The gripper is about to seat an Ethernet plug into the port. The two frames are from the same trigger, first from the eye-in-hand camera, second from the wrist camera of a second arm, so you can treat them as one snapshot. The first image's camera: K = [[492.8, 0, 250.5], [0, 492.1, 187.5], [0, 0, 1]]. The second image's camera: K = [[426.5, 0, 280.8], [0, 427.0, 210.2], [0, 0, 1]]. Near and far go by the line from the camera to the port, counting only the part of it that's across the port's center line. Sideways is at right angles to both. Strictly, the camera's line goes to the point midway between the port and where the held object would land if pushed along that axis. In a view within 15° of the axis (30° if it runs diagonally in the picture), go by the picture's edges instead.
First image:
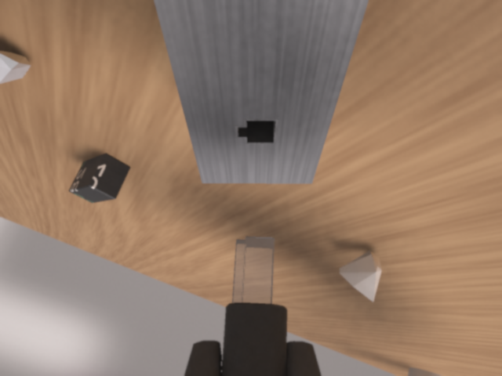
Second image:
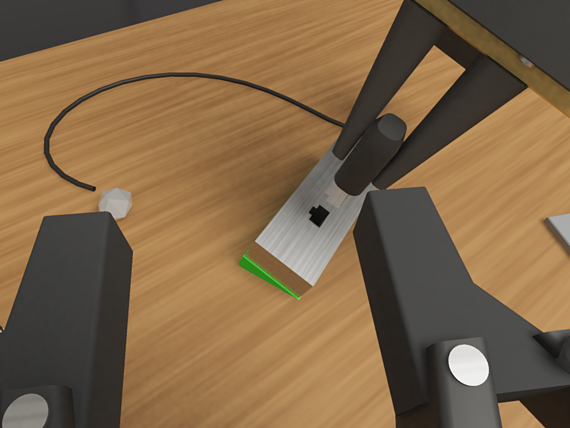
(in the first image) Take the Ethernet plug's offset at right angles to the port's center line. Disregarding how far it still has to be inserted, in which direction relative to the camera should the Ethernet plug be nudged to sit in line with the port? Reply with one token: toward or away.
toward

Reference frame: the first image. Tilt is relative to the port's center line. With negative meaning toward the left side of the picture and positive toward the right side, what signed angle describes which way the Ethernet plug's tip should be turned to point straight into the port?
-2°
